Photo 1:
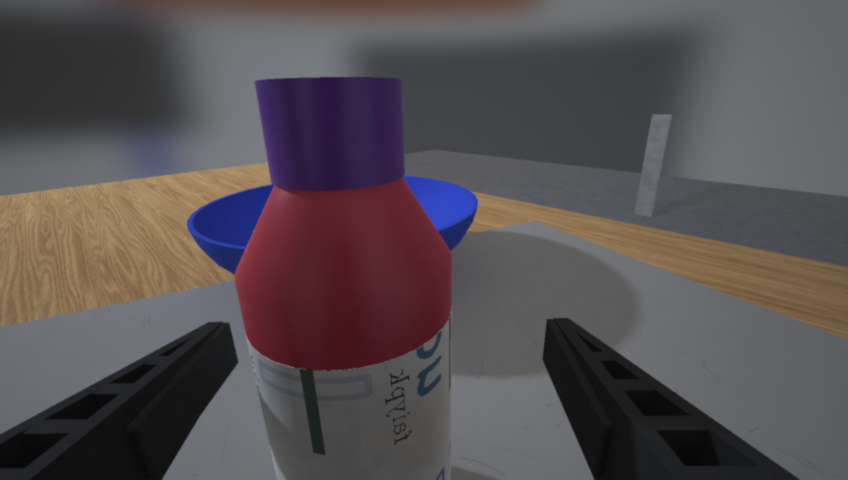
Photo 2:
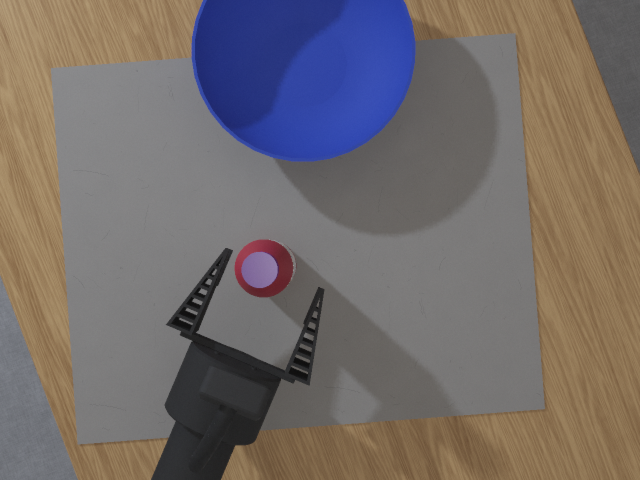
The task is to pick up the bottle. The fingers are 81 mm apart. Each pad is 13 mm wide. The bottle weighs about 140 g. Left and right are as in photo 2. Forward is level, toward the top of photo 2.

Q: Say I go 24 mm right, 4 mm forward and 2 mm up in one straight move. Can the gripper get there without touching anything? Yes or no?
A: No
